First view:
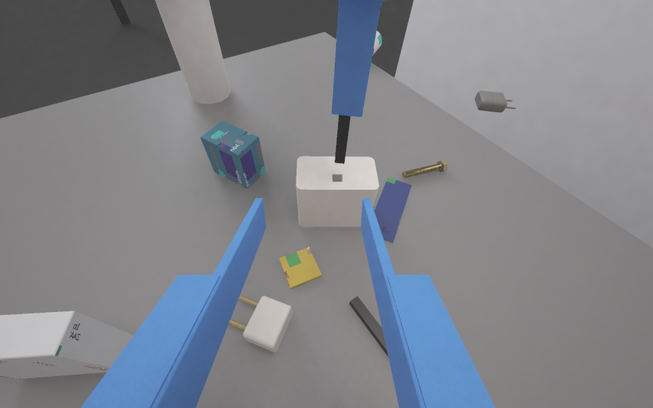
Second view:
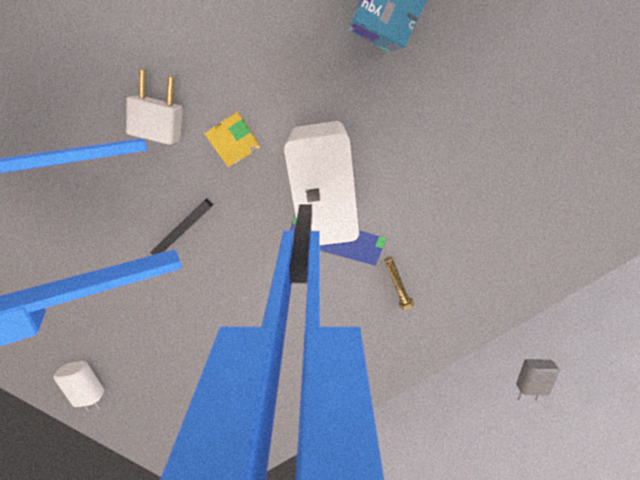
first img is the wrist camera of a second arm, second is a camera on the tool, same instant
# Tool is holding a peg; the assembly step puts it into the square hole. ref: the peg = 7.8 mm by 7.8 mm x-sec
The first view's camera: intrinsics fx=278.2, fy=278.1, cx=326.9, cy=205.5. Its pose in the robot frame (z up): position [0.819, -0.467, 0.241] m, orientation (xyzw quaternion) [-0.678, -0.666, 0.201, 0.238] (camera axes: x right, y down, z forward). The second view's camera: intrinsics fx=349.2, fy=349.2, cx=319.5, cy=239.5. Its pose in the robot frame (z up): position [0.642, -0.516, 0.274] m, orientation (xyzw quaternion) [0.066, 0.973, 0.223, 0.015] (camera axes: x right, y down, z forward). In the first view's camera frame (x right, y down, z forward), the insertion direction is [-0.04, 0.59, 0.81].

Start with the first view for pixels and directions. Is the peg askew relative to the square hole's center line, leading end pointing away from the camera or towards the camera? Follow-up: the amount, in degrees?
0°

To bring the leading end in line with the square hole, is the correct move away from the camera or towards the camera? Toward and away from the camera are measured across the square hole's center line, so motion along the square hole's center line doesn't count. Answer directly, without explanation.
away

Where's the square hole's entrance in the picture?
(337, 177)

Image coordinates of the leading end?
(339, 159)

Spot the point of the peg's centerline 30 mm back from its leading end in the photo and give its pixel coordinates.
(343, 129)

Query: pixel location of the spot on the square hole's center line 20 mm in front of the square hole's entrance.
(339, 161)

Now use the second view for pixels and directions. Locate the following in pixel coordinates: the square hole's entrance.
(313, 195)

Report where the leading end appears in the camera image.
(305, 210)

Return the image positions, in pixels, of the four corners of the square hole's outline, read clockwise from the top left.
(305, 189), (318, 188), (320, 201), (307, 202)

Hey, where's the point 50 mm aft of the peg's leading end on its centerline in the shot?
(301, 250)

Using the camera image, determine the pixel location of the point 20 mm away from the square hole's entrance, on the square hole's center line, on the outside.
(312, 206)

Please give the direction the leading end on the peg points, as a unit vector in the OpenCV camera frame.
[0.00, -0.43, 0.90]

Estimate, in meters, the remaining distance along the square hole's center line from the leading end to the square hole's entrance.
0.0255 m

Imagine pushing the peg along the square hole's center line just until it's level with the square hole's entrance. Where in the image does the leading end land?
(307, 196)

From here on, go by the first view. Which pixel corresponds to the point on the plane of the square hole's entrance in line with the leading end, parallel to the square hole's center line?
(337, 181)
